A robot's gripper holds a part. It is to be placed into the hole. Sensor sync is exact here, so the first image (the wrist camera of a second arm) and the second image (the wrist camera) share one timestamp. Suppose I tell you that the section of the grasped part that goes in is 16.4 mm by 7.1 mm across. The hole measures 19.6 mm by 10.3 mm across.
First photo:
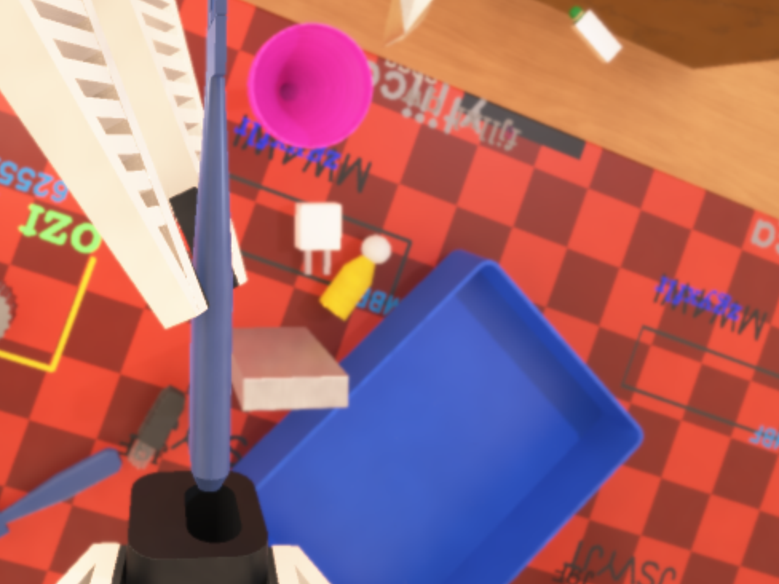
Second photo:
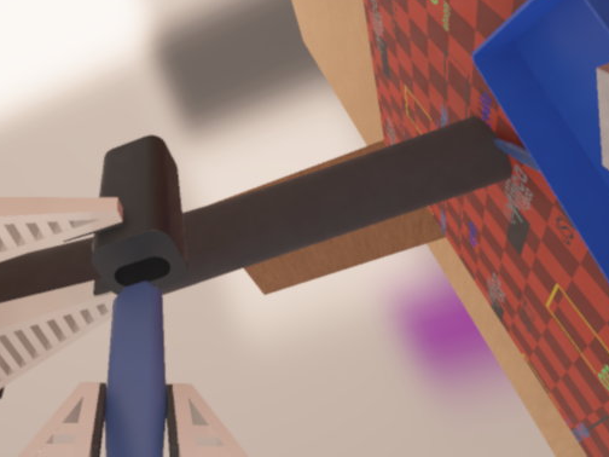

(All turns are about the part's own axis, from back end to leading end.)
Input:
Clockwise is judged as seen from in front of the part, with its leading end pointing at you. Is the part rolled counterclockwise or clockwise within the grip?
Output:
clockwise

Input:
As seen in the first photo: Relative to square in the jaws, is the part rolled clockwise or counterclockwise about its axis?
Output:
counterclockwise

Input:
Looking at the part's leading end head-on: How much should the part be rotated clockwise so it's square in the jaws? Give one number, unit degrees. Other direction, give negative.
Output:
-25.3

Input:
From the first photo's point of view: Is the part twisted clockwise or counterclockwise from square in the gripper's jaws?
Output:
counterclockwise
